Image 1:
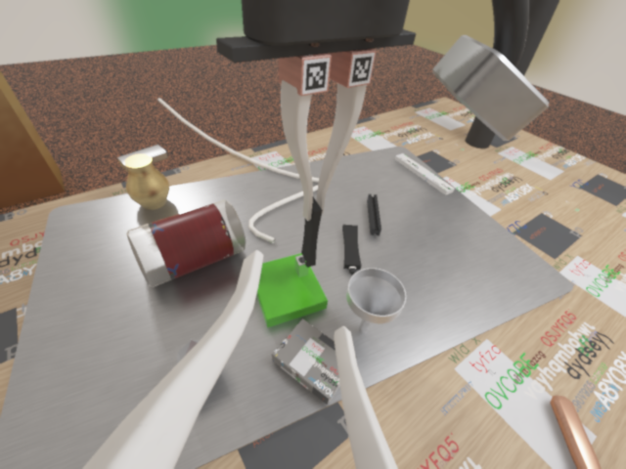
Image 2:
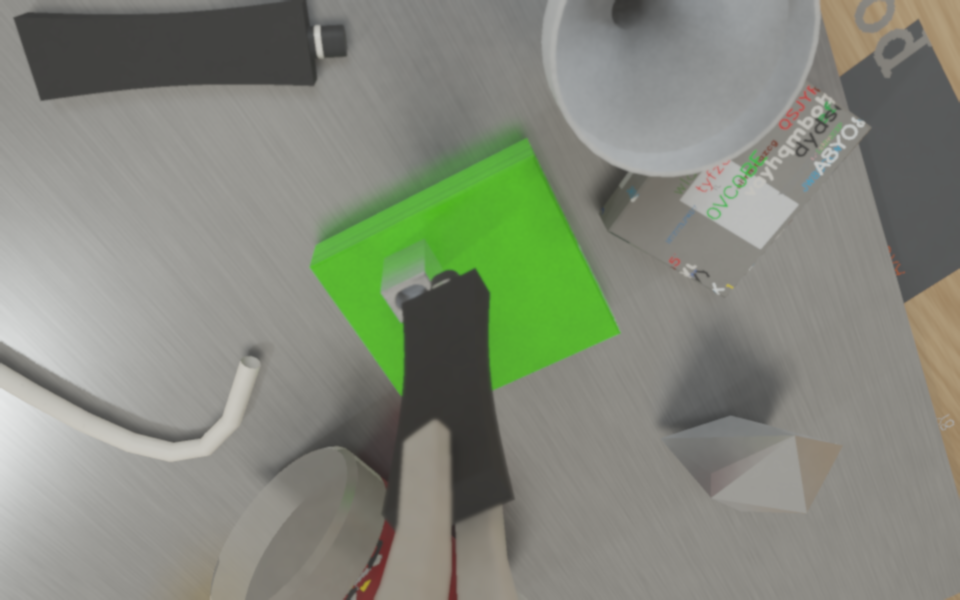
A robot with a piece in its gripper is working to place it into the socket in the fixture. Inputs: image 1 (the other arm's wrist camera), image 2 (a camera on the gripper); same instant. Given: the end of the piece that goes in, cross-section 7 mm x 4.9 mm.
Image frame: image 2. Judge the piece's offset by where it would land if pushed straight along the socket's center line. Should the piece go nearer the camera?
No

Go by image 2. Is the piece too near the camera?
Yes

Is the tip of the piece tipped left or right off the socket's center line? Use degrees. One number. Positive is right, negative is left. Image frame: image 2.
1

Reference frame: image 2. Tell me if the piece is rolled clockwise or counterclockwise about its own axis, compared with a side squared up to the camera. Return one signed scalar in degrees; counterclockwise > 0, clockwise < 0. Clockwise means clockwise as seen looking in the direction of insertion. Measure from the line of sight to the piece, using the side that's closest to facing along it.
28

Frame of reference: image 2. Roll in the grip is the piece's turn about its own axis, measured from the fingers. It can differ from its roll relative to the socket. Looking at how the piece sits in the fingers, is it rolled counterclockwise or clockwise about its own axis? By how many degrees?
clockwise, 13 degrees

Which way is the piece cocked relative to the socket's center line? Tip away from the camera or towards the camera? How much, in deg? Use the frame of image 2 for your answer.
0 degrees

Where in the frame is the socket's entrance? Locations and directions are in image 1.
[302, 259]

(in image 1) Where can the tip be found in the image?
[307, 264]

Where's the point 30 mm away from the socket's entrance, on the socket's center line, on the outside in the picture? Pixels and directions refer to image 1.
[303, 236]

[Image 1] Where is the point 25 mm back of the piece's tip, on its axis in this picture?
[309, 245]

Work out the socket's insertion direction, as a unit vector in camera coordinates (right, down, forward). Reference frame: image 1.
[-0.06, 0.71, 0.70]

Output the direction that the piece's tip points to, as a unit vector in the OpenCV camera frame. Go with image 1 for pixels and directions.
[-0.07, 0.72, 0.69]

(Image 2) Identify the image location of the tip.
[445, 280]

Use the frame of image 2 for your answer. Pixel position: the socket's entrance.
[412, 298]

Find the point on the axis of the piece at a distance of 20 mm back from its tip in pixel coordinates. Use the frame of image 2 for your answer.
[446, 327]

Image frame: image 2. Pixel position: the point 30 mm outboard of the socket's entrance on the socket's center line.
[410, 375]

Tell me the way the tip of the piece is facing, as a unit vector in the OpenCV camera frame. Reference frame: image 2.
[-0.04, -0.49, 0.87]

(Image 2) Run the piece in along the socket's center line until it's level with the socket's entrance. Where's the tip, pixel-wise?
[445, 274]

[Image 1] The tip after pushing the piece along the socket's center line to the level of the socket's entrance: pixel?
[307, 266]

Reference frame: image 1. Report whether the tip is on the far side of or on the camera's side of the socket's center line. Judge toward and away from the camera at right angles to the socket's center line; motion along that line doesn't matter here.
camera's side
